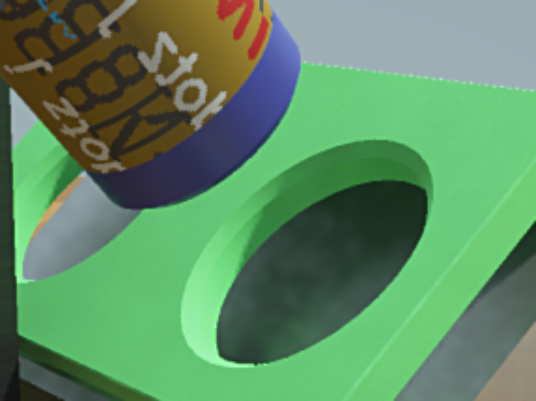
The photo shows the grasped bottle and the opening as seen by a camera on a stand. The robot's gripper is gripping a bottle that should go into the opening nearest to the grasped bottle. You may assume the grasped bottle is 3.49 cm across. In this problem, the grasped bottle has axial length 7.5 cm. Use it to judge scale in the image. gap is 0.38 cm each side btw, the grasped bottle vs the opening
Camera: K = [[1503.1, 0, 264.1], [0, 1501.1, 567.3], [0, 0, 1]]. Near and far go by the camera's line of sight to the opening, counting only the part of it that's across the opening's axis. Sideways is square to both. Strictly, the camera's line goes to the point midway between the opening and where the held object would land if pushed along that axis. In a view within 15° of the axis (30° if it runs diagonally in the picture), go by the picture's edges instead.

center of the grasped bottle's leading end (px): (206, 128)
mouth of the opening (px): (301, 250)
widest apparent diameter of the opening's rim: 273 px
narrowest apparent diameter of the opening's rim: 146 px
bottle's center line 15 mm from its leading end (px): (145, 50)
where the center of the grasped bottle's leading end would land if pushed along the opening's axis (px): (301, 250)
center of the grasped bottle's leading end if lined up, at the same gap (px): (206, 128)
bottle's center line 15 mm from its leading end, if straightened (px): (145, 50)

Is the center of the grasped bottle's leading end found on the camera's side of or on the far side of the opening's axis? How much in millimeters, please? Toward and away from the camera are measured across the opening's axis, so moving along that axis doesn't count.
0.0 mm

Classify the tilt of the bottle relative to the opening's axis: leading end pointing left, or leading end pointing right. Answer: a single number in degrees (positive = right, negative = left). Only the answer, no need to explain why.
0

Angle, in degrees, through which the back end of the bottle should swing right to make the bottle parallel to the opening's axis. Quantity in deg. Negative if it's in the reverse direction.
0
